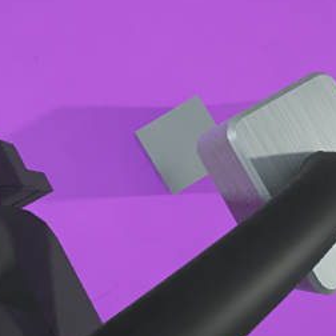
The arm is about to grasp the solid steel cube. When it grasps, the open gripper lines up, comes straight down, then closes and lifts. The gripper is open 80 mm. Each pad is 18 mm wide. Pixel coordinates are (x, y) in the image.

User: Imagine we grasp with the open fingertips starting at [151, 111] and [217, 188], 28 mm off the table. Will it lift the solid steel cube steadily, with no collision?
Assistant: Yes
